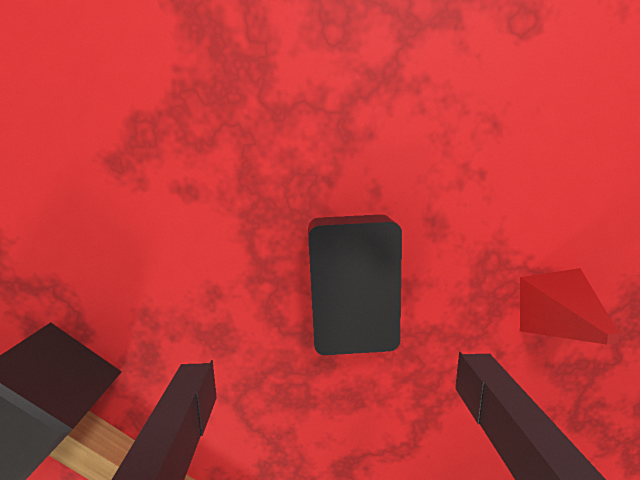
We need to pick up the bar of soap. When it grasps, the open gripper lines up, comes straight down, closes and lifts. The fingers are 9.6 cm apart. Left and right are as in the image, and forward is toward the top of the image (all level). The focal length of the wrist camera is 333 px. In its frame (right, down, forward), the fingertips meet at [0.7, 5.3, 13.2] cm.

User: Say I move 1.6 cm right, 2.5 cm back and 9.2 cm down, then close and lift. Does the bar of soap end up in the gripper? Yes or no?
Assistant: Yes

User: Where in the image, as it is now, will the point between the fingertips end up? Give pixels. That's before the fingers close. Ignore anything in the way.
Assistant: [348, 320]

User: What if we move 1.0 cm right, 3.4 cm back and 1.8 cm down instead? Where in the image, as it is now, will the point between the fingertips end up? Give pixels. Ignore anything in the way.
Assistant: [354, 410]
